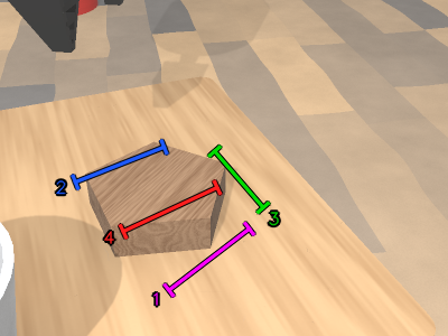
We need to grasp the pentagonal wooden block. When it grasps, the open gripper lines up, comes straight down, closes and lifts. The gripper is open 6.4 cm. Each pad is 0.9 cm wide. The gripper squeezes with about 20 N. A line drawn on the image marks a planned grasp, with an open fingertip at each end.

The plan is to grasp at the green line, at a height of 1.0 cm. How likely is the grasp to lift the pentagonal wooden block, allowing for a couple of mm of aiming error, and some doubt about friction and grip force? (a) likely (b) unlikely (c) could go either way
b
